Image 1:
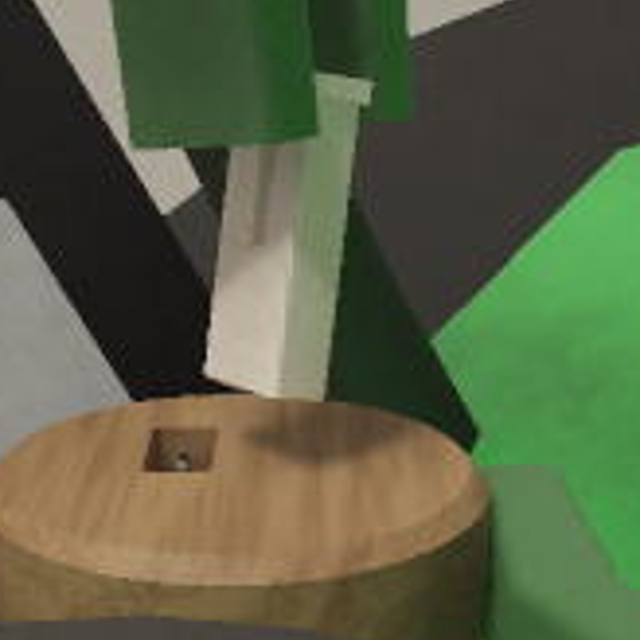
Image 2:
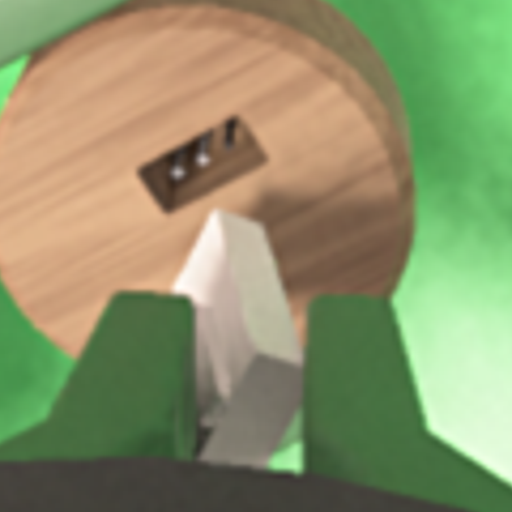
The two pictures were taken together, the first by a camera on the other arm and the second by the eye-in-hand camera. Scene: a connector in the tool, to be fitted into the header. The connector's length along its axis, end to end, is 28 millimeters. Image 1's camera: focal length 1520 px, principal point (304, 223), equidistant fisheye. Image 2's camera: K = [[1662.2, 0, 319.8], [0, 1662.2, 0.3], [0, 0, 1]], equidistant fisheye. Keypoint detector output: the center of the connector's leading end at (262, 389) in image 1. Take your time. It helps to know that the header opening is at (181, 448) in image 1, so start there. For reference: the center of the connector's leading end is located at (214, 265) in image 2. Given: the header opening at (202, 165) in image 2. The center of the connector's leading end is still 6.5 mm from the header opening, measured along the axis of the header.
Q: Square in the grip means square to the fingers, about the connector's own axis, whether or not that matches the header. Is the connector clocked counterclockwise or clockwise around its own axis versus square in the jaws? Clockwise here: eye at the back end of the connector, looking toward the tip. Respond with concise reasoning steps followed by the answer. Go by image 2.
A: Across its tip, its midline runs from (189, 256) to (238, 273)
Square in the fingers, that would run from (186, 267) to (241, 263)
So it's rolled about 26° clockwise
Answer: clockwise
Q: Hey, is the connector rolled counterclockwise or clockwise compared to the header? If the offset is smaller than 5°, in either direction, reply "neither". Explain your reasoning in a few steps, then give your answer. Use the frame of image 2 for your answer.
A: Across its tip, its midline runs from (189, 256) to (238, 273)
Matched to the header, that would run from (199, 245) to (228, 284)
So it's rolled about 34° counterclockwise
Answer: counterclockwise
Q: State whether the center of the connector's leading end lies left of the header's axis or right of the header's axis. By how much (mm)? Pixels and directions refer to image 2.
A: right, 2.8 mm
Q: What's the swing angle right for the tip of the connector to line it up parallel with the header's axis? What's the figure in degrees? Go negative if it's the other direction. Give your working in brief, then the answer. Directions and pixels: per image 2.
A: Tip at (214, 265)
20 mm back along its center line: (241, 373)
If it were straight, that would be at (199, 370)
The difference has a component of 42.7 px right
At about 11.22 px/mm, that's 42.7 / 11.22 = 3.8 mm
Its back end leans asin(3.8 / 20) = 11° that way, so its tip points left
Answer: +11
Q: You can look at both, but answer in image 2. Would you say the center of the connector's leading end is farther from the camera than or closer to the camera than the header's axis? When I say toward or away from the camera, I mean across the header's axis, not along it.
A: farther
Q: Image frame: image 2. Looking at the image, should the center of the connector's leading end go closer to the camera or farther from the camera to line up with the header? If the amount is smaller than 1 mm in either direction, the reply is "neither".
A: closer
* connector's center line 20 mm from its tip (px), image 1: (289, 165)
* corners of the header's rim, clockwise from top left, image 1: (154, 426), (219, 427), (211, 472), (140, 472)
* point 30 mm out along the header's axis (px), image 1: (175, 122)
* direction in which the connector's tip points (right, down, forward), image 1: [-0.12, 0.99, 0.03]
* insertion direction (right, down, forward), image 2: [0.01, -0.32, 0.95]
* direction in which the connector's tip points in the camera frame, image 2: [-0.18, -0.34, 0.92]
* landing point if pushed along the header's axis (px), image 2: (218, 235)
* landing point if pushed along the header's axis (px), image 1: (263, 458)
